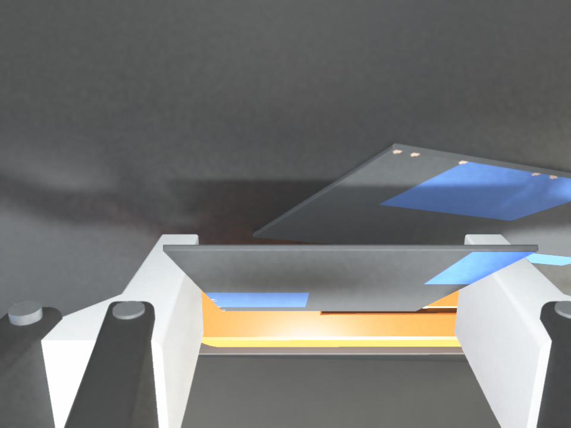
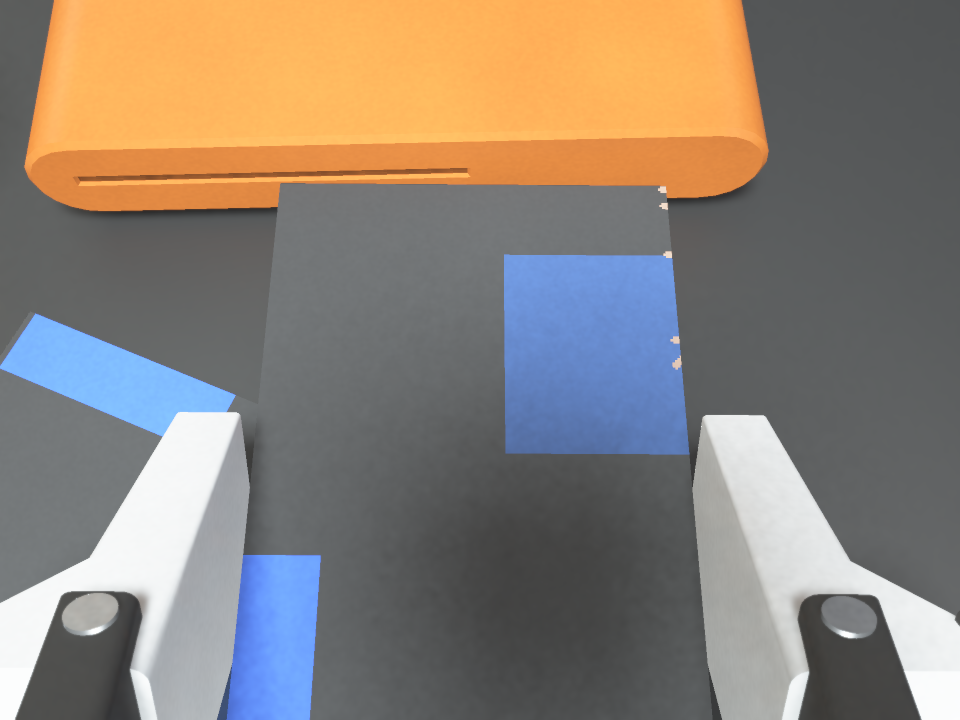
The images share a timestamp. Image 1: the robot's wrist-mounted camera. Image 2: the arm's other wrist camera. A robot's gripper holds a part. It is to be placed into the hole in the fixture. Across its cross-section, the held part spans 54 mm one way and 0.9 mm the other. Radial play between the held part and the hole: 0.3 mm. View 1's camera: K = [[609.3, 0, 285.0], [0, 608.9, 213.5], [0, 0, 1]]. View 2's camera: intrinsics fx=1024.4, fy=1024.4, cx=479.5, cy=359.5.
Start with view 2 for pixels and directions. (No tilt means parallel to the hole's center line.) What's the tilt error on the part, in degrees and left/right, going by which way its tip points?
2° right
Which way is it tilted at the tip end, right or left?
right
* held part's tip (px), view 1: [318, 309]
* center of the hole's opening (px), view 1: [418, 310]
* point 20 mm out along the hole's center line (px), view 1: [432, 301]
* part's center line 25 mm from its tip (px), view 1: [324, 298]
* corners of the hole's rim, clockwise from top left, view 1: [324, 308], [512, 307], [513, 312], [324, 313]
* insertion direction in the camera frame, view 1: [0.04, 0.26, 0.96]
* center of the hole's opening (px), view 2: [273, 176]
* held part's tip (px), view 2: [473, 185]
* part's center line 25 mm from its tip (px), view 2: [472, 346]
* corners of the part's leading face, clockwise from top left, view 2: [290, 182], [655, 184], [654, 188], [291, 185]
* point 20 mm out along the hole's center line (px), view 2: [266, 303]
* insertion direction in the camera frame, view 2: [-0.03, -0.91, 0.41]
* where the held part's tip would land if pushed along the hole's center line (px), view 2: [472, 172]
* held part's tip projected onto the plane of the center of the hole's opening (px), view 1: [318, 310]
